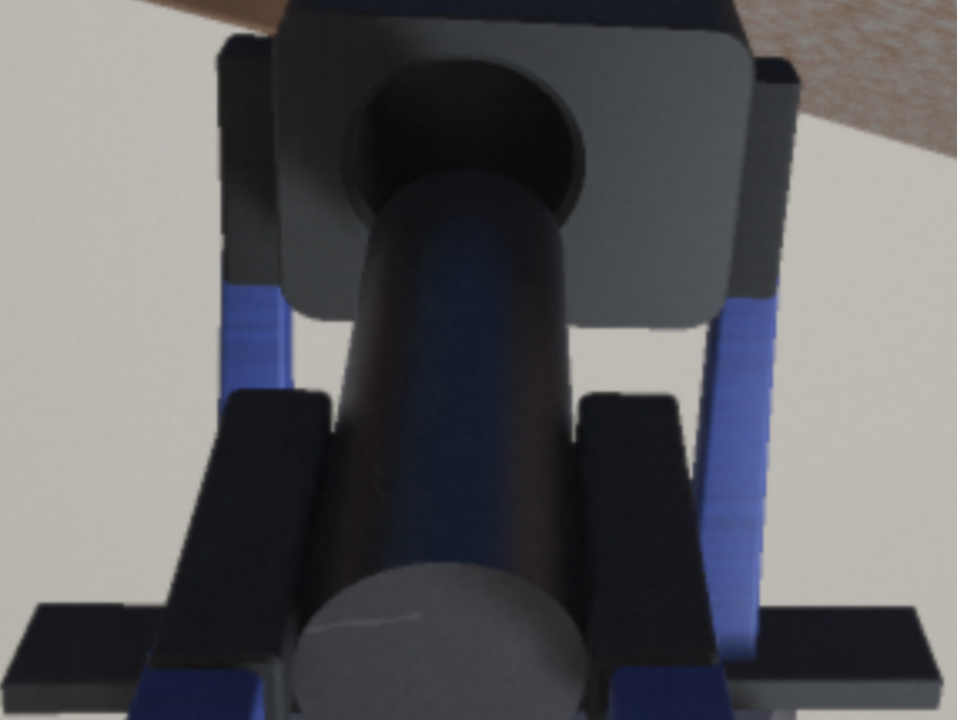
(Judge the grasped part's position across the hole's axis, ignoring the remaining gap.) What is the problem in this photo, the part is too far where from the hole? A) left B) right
B

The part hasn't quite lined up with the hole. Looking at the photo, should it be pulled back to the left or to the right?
It should be pulled back to the left.

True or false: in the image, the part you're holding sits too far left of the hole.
False

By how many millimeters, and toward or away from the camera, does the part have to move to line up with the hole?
6.5 mm toward the camera.

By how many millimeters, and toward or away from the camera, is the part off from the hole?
6.5 mm away from the camera.

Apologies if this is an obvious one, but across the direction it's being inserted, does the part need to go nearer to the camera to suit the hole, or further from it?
nearer
